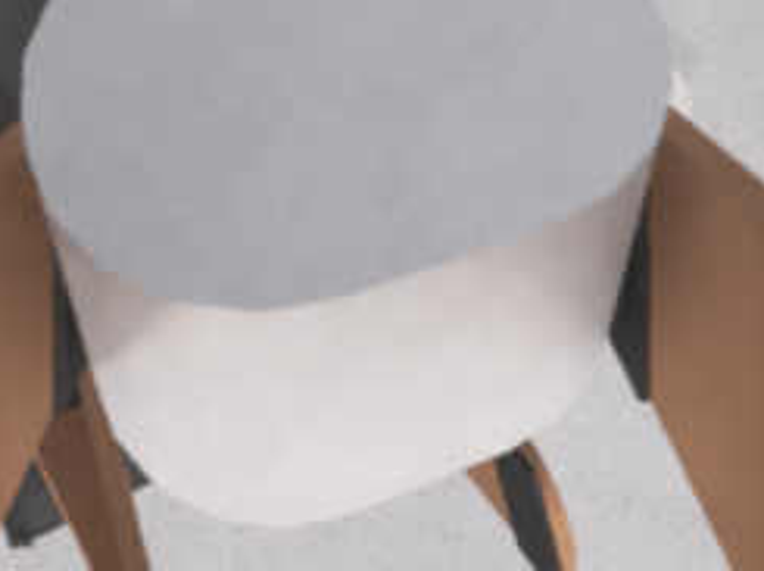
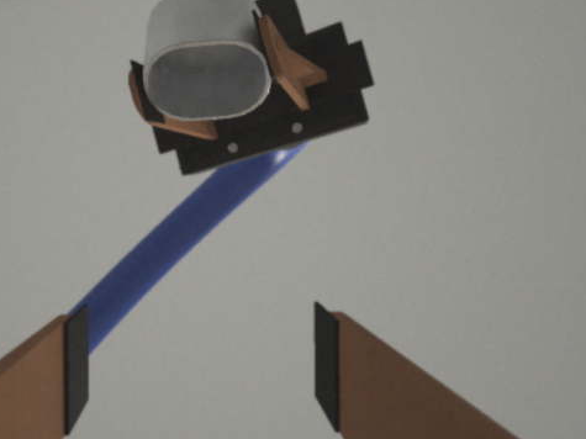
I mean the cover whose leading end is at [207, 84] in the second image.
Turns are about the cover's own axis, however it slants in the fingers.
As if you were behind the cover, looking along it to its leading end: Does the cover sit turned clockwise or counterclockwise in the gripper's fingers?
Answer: counterclockwise
